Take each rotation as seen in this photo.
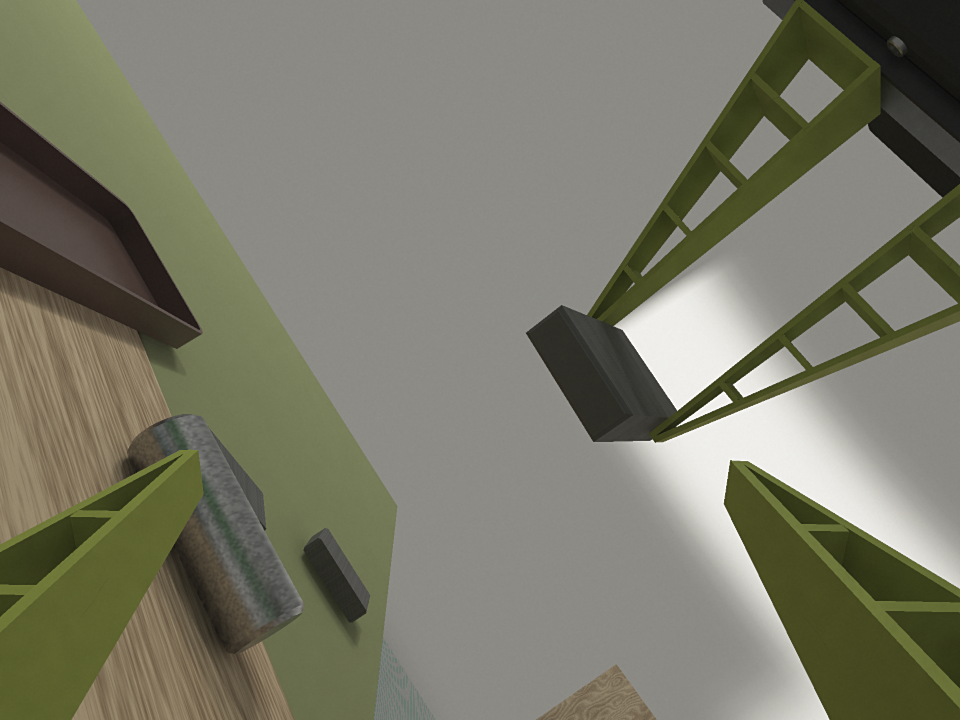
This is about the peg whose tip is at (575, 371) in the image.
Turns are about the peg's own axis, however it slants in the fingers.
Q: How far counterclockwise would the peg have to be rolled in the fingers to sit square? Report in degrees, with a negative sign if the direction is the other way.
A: 4
